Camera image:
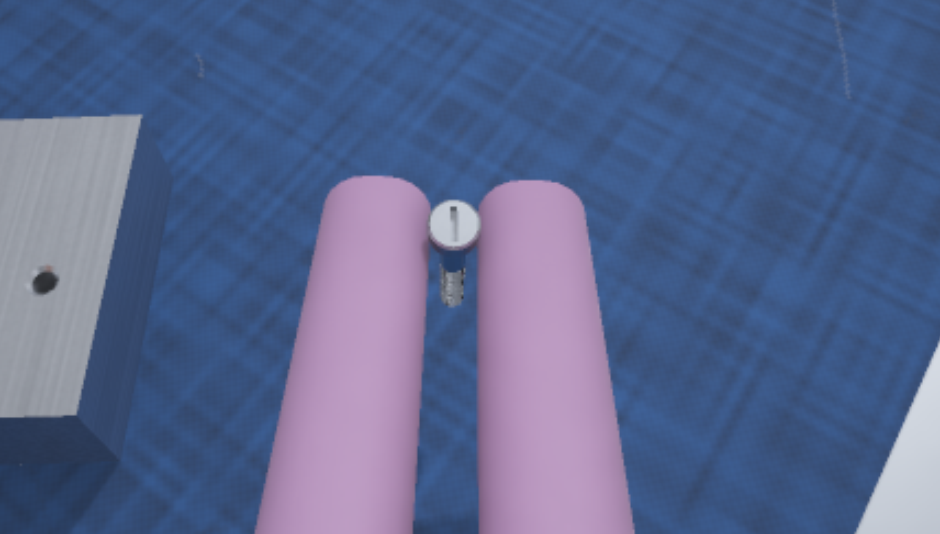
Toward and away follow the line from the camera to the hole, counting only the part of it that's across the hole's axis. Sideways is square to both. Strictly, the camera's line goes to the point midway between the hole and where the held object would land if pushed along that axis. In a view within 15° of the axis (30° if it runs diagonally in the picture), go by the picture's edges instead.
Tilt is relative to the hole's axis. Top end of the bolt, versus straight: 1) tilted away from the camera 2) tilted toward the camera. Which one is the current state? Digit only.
2

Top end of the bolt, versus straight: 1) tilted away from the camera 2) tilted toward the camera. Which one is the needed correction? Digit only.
1

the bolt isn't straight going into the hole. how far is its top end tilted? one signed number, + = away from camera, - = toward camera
-9.4°

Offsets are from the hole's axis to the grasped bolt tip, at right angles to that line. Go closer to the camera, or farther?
Farther.

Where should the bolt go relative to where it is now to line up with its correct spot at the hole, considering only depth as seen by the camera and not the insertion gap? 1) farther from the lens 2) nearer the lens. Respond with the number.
1

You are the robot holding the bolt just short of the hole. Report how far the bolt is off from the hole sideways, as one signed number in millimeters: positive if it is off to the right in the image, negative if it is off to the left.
+46 mm

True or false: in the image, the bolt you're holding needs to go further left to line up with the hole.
True

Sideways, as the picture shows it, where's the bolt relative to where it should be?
Too far right
